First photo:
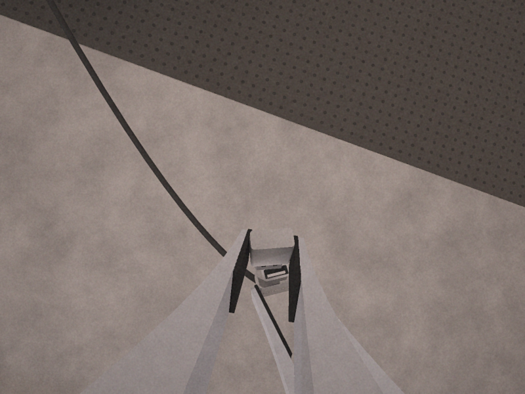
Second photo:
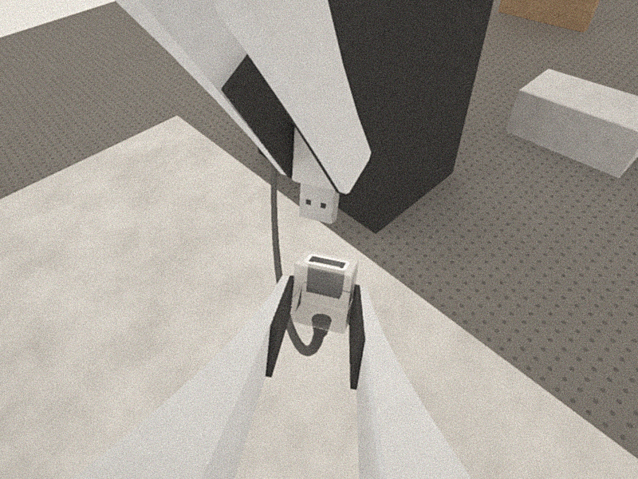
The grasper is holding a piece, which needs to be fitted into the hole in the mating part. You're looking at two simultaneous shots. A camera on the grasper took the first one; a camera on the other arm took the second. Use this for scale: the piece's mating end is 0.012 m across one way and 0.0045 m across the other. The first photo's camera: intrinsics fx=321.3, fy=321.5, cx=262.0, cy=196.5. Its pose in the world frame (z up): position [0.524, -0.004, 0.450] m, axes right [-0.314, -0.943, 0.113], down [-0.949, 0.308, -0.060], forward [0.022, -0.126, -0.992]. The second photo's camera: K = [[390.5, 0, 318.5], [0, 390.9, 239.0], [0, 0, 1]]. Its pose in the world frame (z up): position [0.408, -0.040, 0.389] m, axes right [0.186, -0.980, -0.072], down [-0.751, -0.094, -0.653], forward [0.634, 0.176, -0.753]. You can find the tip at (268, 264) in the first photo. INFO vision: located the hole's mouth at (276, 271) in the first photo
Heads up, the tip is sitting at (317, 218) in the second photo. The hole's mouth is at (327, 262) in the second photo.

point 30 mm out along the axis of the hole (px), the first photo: (280, 252)
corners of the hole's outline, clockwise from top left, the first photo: (263, 270), (286, 264), (288, 273), (265, 279)
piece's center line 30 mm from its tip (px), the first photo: (271, 242)
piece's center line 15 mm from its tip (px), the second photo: (321, 174)
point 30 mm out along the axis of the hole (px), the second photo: (335, 177)
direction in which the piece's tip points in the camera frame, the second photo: [-0.08, 0.90, 0.42]
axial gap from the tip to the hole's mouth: 15.3 mm
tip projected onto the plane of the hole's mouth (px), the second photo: (314, 259)
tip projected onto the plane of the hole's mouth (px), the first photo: (267, 273)
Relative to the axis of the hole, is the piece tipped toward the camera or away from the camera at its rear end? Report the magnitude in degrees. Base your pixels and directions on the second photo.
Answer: toward, 0.5 degrees
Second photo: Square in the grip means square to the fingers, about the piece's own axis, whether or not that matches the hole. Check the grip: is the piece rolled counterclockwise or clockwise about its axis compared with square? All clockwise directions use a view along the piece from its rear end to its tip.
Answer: counterclockwise
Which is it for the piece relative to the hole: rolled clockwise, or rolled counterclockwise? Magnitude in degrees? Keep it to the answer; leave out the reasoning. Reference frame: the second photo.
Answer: clockwise, 8.9 degrees
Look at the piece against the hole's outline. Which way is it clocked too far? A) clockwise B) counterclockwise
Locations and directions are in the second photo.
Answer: A
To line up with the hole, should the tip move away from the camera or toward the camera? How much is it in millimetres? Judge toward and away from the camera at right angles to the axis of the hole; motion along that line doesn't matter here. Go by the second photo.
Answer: toward, 1.4 mm
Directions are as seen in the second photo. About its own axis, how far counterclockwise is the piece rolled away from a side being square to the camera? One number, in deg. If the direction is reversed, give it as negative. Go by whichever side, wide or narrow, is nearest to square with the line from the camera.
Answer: -24.2
